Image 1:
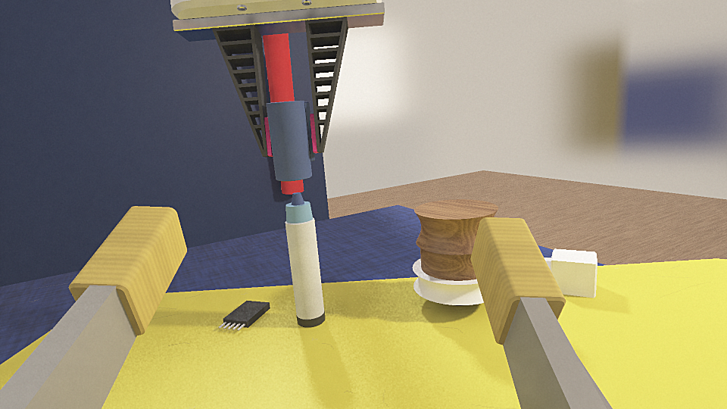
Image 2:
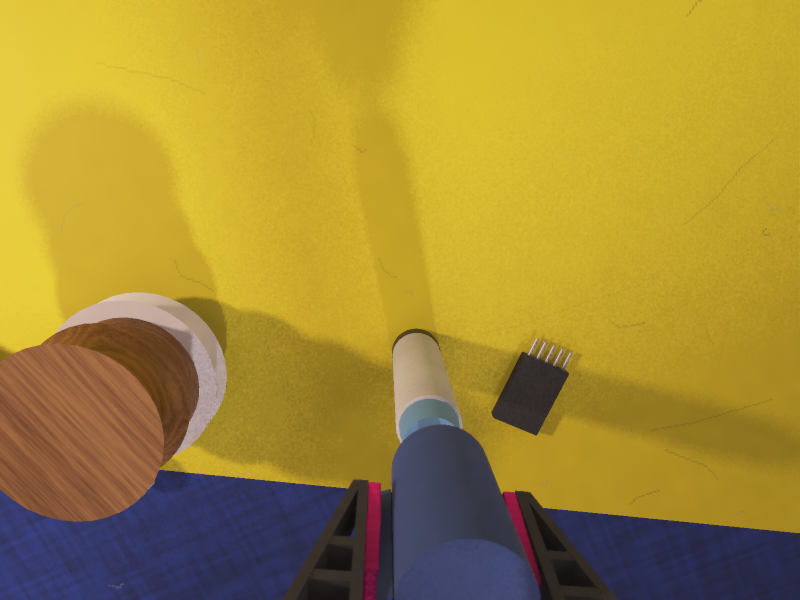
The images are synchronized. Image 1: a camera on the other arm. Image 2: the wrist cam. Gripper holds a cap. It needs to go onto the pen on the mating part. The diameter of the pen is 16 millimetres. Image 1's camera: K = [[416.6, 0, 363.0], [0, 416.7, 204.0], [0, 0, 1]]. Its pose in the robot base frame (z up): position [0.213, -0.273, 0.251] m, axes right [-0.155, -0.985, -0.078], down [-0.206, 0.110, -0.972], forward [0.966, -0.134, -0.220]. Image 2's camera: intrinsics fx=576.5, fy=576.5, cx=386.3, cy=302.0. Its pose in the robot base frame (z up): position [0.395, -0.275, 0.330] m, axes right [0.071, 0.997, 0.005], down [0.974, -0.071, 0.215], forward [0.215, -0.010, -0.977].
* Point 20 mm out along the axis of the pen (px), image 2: (443, 504)
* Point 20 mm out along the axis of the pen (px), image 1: (292, 159)
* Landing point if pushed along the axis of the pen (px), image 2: (435, 448)
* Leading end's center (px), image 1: (294, 177)
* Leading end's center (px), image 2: (439, 469)

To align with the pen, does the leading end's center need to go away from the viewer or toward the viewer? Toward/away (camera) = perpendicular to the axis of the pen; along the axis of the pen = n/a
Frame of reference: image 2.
Away

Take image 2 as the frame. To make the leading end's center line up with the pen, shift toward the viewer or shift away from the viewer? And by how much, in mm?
Away, 2.0 mm
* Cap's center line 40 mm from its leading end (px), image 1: (285, 107)
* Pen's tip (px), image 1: (296, 193)
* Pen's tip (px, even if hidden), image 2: (434, 456)

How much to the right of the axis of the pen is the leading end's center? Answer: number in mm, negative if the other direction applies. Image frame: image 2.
0.6
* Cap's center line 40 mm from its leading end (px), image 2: (464, 591)
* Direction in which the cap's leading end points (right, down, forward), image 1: [0.07, 0.96, 0.27]
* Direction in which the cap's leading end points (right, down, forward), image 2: [0.00, -0.17, 0.99]

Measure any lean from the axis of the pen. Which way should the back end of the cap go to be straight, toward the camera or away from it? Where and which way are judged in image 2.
Away from the camera, by 3°.

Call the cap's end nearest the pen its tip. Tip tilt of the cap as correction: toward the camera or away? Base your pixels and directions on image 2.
As correction, the tip should be tilted 3° toward the camera.
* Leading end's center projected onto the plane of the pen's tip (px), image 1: (296, 193)
